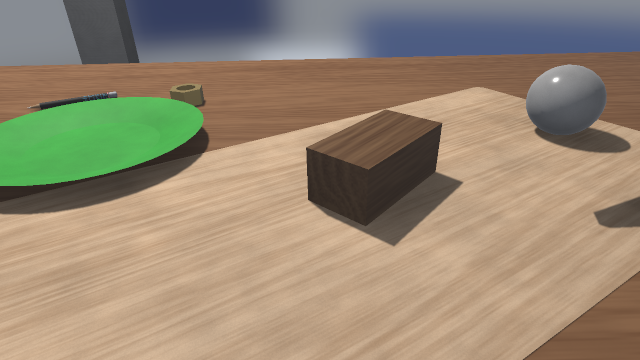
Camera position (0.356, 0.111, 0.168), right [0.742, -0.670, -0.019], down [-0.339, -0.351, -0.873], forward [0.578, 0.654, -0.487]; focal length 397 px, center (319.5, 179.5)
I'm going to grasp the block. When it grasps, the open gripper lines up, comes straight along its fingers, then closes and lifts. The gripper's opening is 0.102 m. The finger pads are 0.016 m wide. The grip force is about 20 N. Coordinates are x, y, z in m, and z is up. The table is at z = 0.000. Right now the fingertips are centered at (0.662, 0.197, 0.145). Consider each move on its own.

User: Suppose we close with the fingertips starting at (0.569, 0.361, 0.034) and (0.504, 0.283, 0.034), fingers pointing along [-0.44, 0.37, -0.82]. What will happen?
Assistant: It slips out of the fingers as they lift.

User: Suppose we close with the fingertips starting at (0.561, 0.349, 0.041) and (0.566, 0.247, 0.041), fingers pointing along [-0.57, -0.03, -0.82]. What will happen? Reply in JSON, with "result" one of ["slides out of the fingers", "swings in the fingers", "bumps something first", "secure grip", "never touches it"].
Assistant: {"result": "secure grip"}

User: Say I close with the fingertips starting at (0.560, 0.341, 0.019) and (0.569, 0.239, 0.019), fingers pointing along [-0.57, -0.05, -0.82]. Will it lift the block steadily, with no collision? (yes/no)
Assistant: yes
